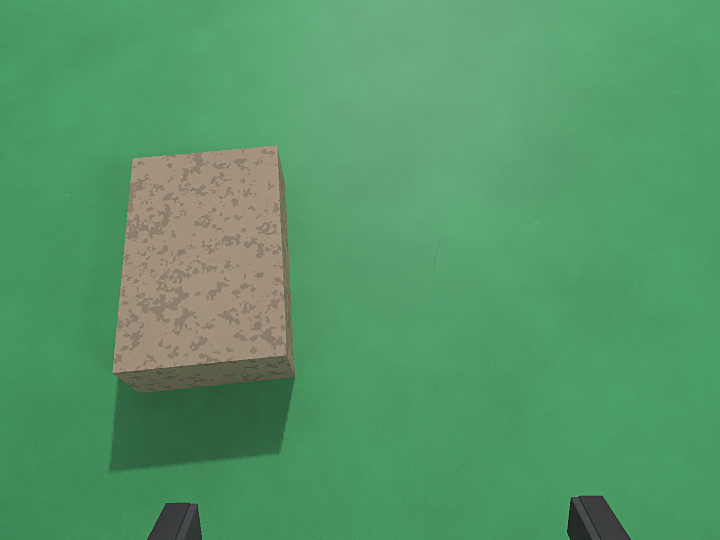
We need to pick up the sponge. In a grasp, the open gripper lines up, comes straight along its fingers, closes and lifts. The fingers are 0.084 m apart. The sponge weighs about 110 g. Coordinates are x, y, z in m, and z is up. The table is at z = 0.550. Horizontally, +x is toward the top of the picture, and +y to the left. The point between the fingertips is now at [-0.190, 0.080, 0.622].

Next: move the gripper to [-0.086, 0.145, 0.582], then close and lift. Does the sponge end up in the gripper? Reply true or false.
false

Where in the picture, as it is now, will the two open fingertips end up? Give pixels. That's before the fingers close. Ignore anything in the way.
[86, 225] and [312, 221]

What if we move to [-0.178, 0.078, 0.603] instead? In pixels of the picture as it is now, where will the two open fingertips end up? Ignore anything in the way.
[230, 476] and [545, 471]

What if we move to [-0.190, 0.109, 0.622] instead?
[74, 520] and [441, 514]

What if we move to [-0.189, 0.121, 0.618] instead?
[30, 515] and [384, 508]
